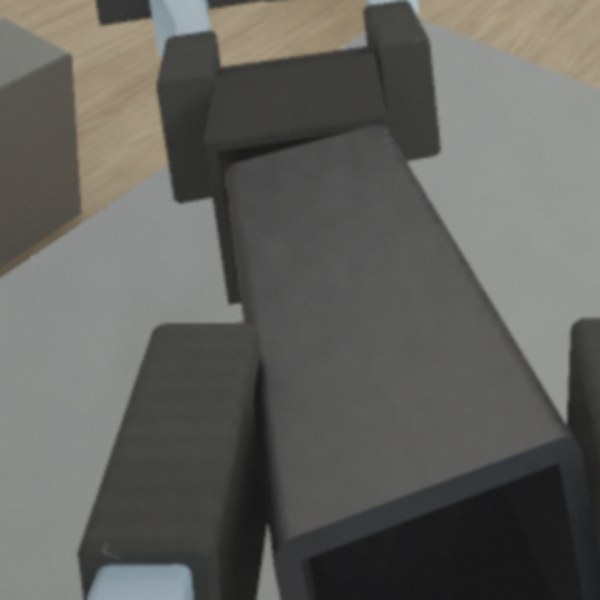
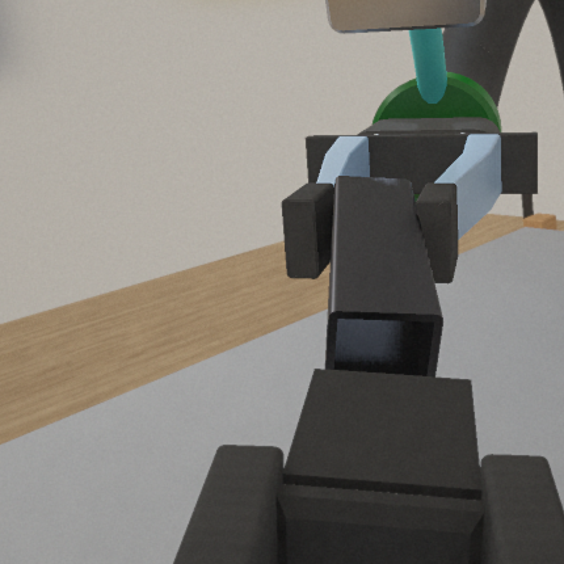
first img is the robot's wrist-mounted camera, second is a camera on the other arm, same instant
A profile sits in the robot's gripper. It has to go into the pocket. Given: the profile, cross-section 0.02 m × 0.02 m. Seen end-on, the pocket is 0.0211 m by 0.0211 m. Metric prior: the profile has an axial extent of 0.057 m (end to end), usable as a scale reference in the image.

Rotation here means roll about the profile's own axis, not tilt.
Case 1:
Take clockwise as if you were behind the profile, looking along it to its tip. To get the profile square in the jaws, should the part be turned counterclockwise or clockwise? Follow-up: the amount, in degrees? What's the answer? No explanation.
Clockwise, 10°
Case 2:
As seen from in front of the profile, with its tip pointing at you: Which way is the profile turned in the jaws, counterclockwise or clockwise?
Clockwise
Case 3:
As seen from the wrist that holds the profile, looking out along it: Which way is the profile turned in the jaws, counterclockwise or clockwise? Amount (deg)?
Counterclockwise, 10°
